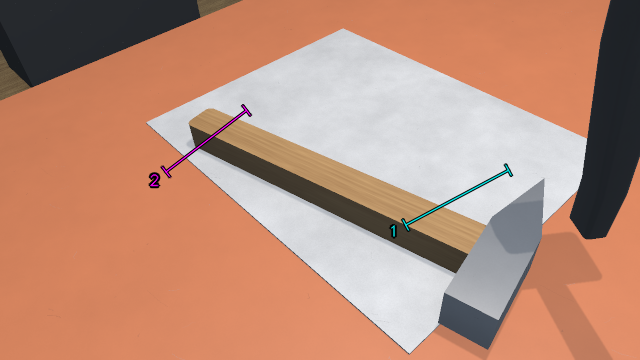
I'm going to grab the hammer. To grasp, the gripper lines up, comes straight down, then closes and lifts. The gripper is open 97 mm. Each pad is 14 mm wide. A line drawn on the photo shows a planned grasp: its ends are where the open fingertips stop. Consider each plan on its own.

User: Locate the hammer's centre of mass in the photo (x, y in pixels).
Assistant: (473, 251)

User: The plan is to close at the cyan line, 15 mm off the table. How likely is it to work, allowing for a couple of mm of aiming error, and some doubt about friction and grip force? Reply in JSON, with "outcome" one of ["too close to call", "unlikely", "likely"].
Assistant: {"outcome": "unlikely"}

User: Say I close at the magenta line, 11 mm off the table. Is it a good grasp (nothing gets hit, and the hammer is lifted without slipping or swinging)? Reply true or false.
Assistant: false
